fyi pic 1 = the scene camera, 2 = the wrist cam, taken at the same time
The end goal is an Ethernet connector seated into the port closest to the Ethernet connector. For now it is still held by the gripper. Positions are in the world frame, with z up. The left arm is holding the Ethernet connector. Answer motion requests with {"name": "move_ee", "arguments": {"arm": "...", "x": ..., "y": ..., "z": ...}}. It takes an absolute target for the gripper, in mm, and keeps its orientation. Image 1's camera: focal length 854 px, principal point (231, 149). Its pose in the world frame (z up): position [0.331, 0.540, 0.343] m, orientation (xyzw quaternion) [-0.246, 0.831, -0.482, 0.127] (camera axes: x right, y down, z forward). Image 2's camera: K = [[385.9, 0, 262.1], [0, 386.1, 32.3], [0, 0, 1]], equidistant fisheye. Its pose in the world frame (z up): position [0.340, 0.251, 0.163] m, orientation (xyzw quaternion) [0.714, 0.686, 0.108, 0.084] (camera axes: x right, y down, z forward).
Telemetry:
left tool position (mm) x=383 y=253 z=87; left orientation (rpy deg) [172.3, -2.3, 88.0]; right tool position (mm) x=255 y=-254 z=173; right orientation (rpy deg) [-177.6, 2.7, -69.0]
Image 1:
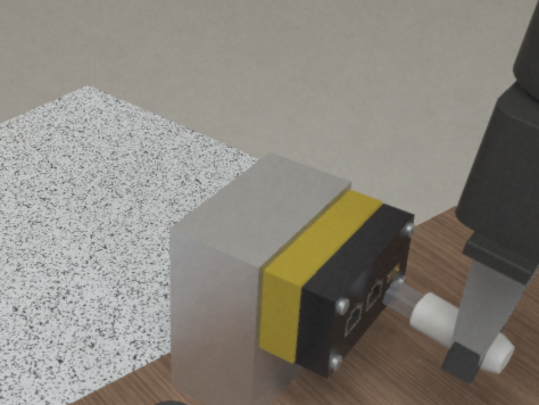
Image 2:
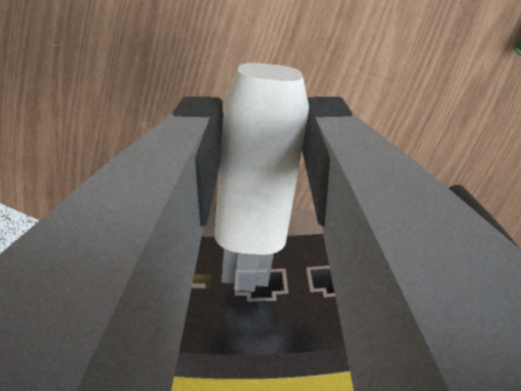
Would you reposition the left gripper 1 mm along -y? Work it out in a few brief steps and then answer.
Now at x=383 y=253 z=87
Move by x=0 y=-1 z=0
x: 383 + 0 = 383
y: 253 - 1 = 252
z: 87 + 0 = 87
Final answer: {"name": "move_ee", "arguments": {"arm": "left", "x": 383, "y": 252, "z": 87}}
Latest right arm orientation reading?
[-177.6, 2.7, -69.0]
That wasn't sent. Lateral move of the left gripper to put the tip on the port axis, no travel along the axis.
{"name": "move_ee", "arguments": {"arm": "left", "x": 383, "y": 257, "z": 85}}
